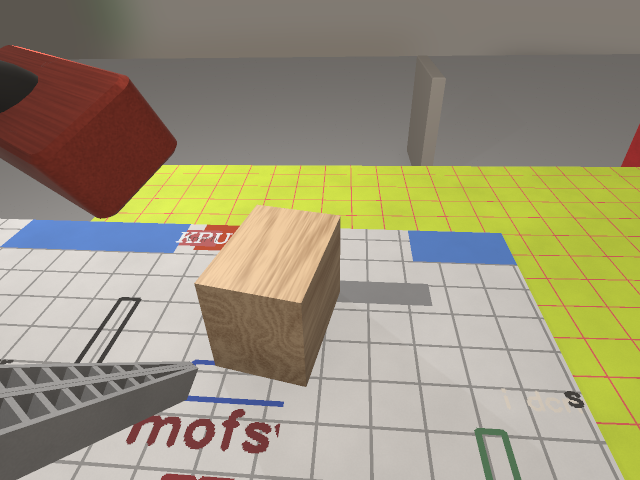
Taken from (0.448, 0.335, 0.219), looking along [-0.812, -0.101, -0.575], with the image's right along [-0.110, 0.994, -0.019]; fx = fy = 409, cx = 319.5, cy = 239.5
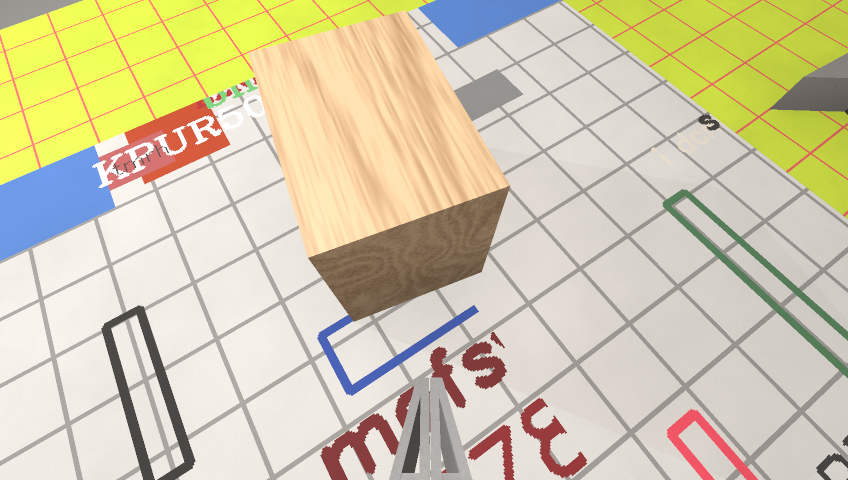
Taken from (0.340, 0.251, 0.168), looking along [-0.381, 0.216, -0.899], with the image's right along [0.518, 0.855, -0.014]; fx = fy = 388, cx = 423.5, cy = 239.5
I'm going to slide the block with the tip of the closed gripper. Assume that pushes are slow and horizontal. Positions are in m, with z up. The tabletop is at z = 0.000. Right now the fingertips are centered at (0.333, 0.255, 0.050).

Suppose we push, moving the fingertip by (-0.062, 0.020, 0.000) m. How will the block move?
It slides along with almost no turn.

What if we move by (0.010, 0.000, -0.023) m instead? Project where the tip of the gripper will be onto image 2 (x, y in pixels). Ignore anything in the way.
(445, 431)
